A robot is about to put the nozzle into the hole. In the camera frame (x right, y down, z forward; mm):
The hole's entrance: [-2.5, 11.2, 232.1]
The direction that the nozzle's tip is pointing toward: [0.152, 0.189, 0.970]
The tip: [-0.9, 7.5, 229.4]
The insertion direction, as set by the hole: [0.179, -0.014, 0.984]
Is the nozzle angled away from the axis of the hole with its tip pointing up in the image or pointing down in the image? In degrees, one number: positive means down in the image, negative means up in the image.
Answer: 11.7
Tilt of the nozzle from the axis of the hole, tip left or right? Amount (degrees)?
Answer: left, 1.3 degrees
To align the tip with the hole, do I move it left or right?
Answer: left
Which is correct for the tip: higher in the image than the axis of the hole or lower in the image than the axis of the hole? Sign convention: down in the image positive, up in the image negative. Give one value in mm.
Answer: -3.7
